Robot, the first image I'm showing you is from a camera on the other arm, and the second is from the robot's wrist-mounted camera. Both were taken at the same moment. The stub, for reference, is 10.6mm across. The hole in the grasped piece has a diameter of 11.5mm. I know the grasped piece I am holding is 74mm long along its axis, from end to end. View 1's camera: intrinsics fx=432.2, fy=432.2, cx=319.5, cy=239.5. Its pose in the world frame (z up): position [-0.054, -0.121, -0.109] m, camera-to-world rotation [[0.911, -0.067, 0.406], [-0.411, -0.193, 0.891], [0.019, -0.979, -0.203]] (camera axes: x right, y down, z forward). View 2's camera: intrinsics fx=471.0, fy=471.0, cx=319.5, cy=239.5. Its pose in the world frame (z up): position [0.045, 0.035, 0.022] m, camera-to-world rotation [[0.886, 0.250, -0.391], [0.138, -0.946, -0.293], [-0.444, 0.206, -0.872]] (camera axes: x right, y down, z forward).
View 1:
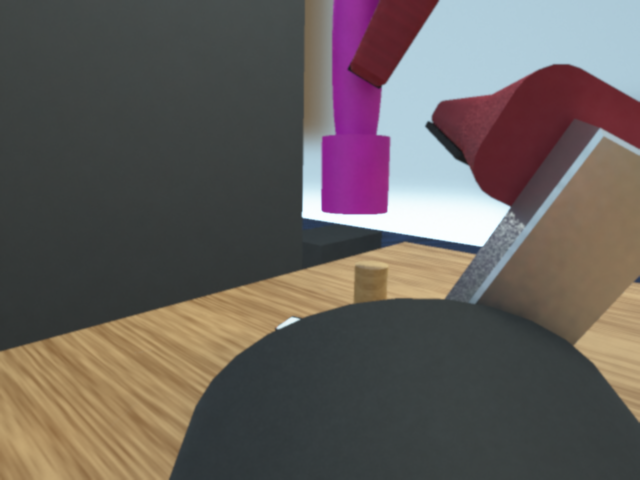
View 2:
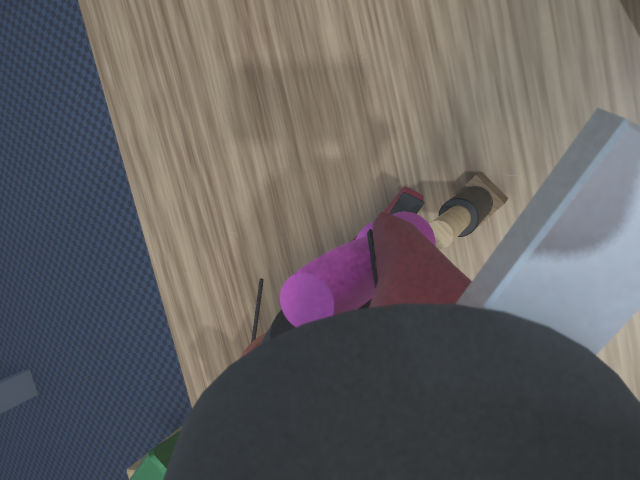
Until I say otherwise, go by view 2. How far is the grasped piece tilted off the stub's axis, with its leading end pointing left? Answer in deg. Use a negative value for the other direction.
1.3

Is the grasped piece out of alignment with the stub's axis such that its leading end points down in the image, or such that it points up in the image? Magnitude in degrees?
2.9° down

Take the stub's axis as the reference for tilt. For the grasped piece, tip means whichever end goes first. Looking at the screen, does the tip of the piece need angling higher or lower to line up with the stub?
Higher

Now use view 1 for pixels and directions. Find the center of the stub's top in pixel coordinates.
(371, 265)

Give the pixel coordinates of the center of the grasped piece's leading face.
(354, 212)

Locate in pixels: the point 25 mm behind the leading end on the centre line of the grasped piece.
(356, 126)

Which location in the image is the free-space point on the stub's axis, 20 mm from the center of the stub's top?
(374, 202)

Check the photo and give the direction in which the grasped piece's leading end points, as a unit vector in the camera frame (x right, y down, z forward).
[-0.01, 0.99, 0.15]

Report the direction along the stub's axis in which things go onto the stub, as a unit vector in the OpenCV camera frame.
[-0.02, 0.98, 0.20]

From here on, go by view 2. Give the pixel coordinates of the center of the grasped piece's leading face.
(405, 241)

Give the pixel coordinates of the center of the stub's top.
(438, 235)

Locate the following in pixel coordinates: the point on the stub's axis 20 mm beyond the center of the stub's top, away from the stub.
(424, 247)

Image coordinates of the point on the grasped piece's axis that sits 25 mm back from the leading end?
(382, 255)

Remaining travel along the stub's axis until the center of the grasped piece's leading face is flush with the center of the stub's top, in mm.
17 mm

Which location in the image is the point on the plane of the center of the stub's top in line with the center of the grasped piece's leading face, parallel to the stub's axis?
(418, 231)

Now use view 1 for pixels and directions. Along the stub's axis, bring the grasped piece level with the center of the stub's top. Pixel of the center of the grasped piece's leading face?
(352, 267)

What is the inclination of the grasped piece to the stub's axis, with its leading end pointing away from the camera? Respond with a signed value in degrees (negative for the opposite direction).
-3.1

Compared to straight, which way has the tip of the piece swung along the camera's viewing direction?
Toward the camera
